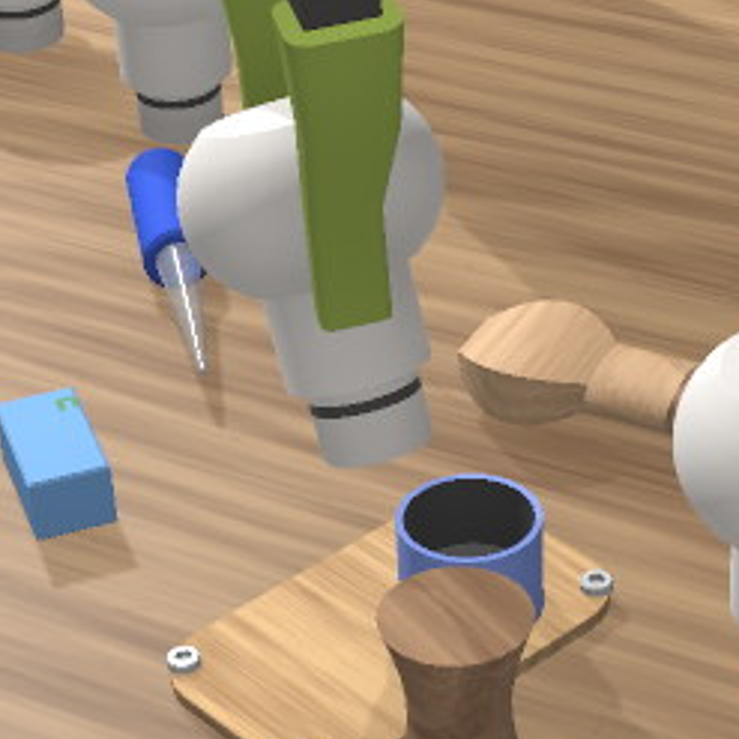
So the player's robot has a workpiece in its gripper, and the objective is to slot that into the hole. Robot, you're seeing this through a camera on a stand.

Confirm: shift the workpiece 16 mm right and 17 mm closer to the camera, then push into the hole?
Not yet. Swing the workpiece's back end 11° right and 19° closer to the camera, pivoting on its lower end. Then make that move, and guide it straight in.
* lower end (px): (379, 448)
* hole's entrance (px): (468, 517)
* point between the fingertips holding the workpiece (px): (318, 232)
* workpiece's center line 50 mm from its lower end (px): (309, 186)
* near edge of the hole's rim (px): (471, 557)
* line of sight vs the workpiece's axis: 74°
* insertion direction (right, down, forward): [0.06, 0.81, 0.59]
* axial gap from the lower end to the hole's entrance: 4 mm
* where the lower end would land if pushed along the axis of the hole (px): (380, 467)
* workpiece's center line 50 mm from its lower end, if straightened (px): (364, 210)
